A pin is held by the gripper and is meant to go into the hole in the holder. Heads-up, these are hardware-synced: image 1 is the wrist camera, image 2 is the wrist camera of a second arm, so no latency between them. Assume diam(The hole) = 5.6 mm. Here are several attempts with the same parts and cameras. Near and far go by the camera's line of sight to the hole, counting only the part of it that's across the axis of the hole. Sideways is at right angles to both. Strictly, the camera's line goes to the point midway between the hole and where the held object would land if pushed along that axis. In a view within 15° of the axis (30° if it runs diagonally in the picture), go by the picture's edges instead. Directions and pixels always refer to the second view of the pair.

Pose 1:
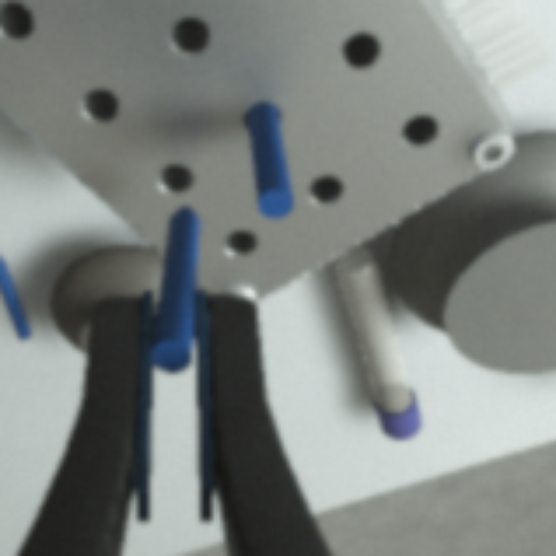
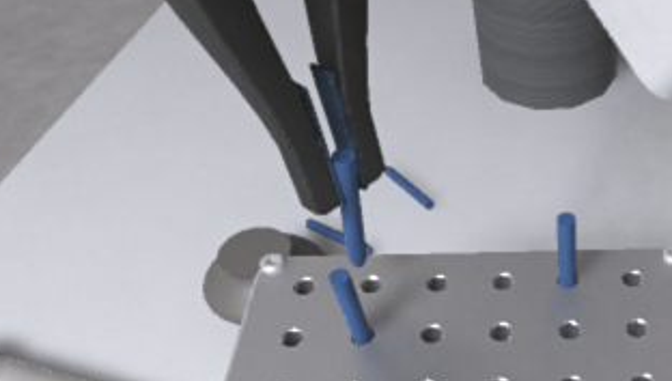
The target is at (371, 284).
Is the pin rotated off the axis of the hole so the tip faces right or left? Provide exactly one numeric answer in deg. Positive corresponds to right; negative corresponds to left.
-7

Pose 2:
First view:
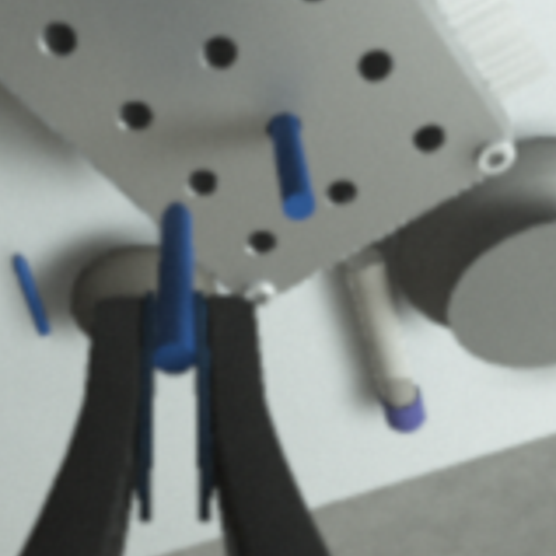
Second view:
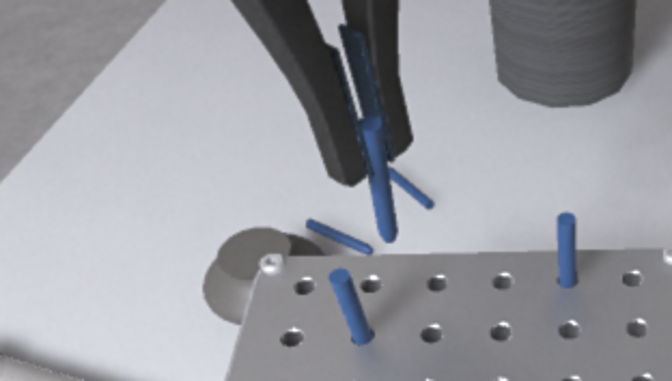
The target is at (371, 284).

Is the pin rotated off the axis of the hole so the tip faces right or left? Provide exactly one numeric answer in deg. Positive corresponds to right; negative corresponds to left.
-4

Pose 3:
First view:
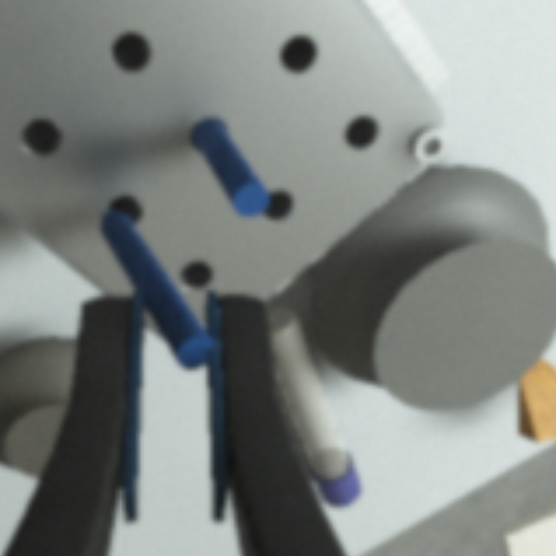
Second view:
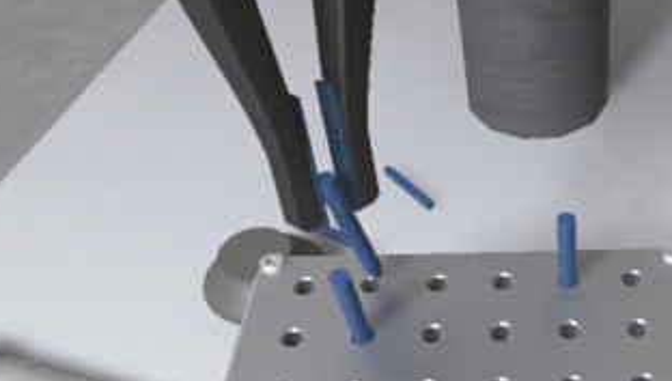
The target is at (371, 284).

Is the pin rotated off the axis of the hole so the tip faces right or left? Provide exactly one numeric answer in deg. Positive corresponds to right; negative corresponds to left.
7

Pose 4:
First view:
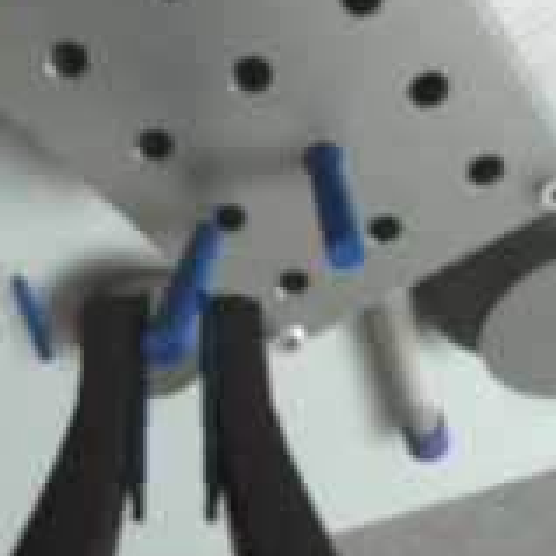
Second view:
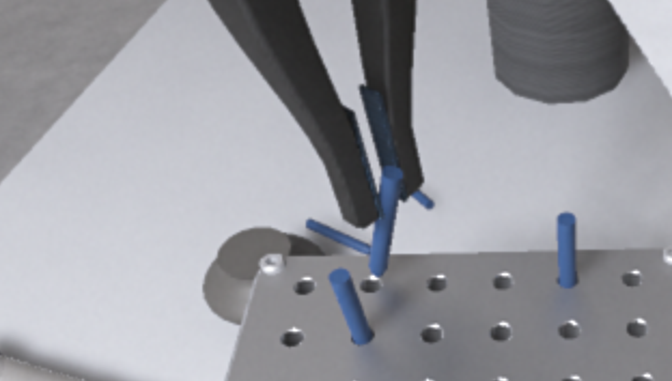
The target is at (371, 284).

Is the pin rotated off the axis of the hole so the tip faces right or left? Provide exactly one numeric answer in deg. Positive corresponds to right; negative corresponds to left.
-17

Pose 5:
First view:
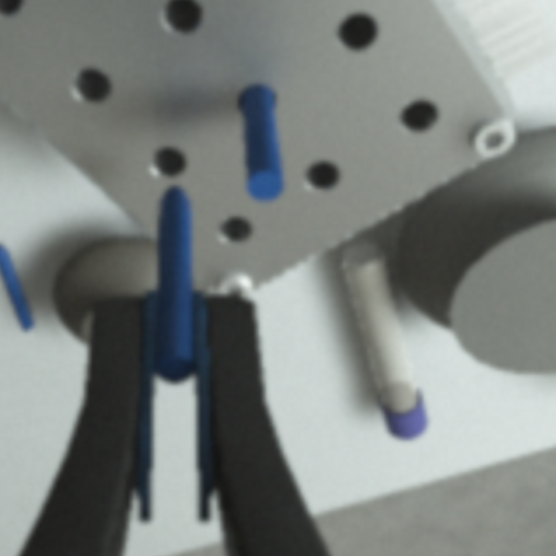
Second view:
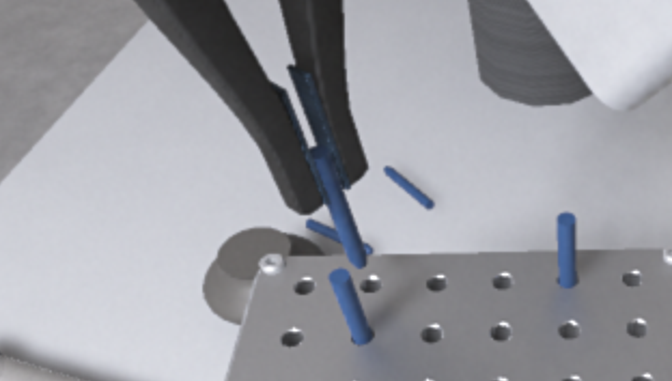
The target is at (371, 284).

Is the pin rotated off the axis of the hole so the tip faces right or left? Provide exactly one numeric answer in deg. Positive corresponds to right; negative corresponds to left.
1

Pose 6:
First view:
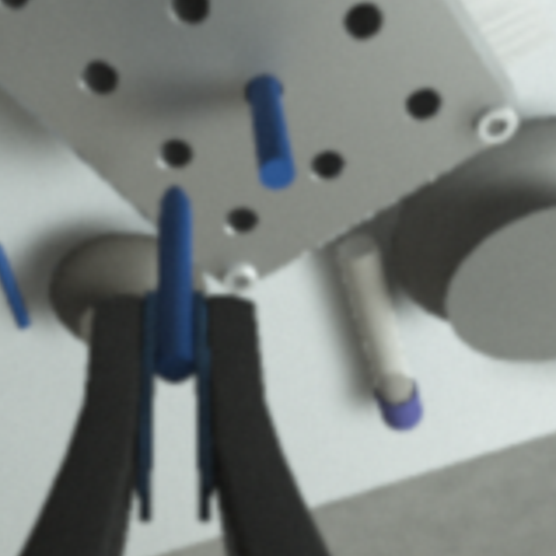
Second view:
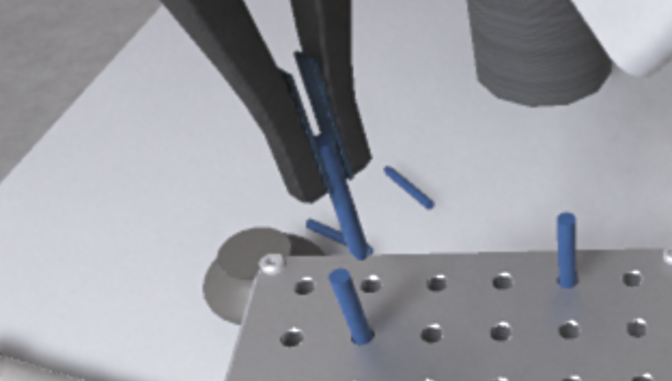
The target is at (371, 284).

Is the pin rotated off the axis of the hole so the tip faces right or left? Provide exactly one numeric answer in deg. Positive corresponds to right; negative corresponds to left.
0
